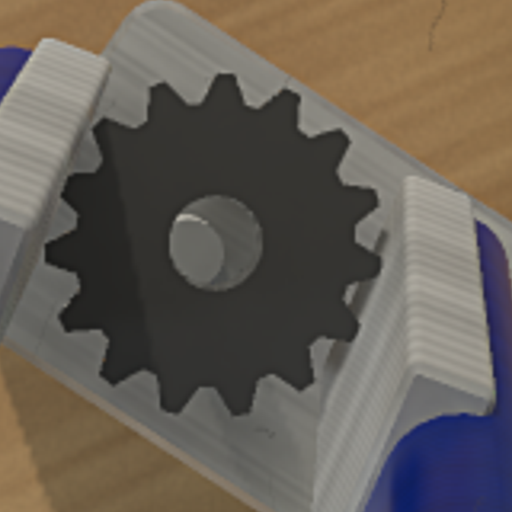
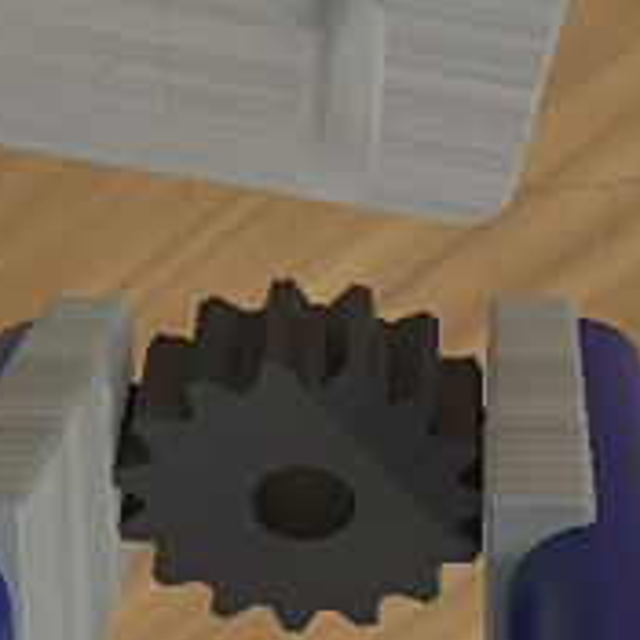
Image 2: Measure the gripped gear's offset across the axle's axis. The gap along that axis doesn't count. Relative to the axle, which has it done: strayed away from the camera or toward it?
away
